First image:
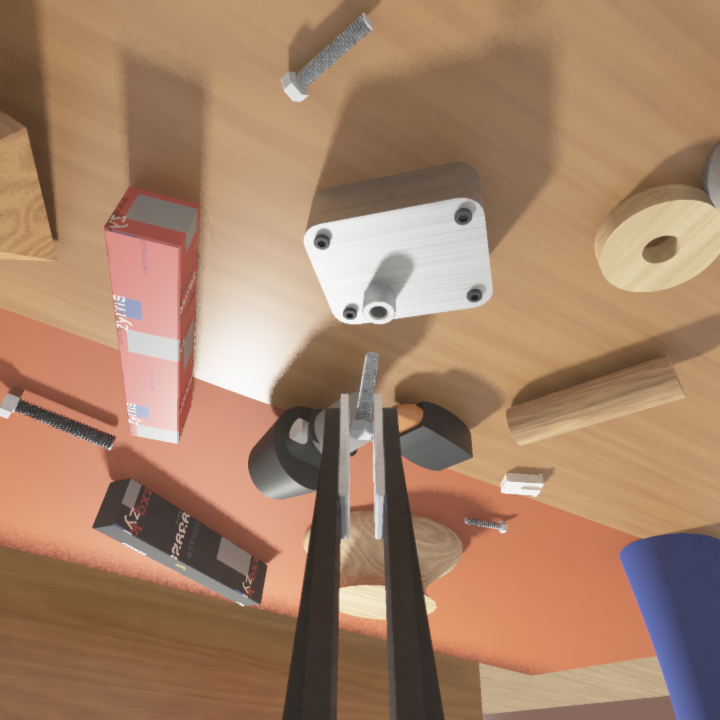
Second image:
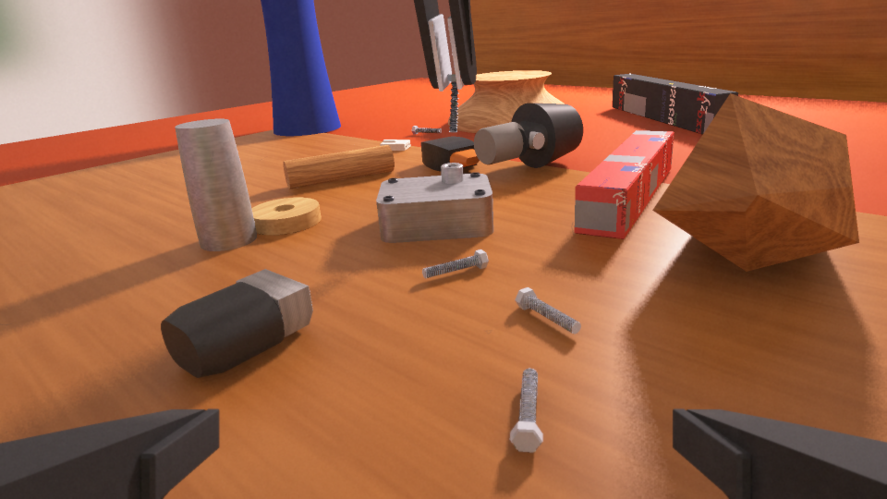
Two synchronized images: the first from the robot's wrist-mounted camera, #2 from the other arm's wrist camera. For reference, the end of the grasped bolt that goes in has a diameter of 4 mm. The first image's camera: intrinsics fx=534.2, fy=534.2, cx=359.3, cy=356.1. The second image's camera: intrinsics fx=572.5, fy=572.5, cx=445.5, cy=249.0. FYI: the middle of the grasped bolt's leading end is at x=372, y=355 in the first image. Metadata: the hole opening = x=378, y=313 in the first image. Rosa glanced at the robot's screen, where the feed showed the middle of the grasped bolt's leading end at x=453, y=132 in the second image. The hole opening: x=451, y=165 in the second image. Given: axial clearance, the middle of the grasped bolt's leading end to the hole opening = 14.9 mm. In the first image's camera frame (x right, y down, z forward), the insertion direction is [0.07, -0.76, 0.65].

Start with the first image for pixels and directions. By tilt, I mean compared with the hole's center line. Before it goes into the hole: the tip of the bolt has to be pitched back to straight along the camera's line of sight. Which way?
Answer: Away from the lens

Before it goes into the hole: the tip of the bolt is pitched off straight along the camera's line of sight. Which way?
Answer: Toward the lens

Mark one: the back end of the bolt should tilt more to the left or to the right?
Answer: right

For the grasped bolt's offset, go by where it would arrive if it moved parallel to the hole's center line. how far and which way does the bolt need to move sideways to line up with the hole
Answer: 1.0 mm right

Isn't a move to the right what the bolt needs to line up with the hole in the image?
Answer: Yes

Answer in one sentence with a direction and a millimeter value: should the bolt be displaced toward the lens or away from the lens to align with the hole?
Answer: It should be displaced 2.5 mm toward the lens.

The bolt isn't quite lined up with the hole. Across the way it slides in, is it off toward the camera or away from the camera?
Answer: away
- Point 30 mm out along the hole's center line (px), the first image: x=373, y=393
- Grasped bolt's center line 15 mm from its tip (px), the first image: x=365, y=401
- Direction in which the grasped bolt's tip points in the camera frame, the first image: [0.14, -0.82, 0.56]
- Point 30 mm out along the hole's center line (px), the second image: x=447, y=99
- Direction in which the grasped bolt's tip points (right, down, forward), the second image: [-0.03, 0.95, 0.30]
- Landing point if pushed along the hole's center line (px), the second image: x=455, y=163
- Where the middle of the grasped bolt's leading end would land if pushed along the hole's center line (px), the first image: x=375, y=318
